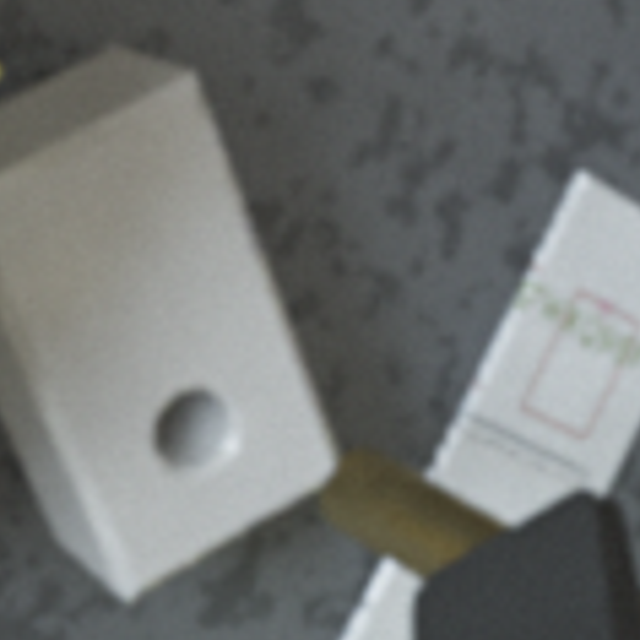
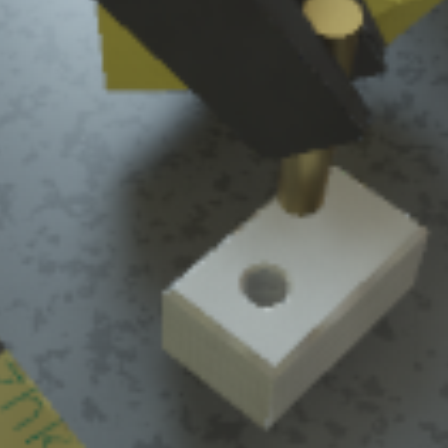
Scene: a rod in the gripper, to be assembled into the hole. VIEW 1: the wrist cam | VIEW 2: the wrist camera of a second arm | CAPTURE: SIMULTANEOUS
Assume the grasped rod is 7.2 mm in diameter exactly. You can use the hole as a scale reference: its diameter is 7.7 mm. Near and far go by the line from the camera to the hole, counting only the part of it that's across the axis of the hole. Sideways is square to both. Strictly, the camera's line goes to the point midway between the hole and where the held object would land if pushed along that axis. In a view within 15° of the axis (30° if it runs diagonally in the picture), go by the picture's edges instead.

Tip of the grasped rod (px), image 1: (358, 489)
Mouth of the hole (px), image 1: (196, 431)
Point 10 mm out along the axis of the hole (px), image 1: (248, 466)
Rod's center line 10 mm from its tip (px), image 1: (434, 534)
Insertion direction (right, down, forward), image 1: [-0.48, -0.18, 0.86]
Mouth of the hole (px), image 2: (266, 285)
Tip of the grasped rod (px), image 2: (300, 196)
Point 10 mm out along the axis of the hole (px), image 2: (271, 249)
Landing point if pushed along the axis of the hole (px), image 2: (285, 291)
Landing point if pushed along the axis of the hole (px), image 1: (219, 403)
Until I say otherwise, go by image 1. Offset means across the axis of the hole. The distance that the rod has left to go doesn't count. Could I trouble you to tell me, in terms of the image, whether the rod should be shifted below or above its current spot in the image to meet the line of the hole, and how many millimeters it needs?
Below, 3.3 mm
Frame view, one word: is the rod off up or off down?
up
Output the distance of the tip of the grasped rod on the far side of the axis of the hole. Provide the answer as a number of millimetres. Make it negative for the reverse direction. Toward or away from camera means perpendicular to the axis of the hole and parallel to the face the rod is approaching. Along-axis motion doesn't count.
0.4
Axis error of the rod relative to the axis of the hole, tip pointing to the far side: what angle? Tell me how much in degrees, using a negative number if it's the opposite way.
-6
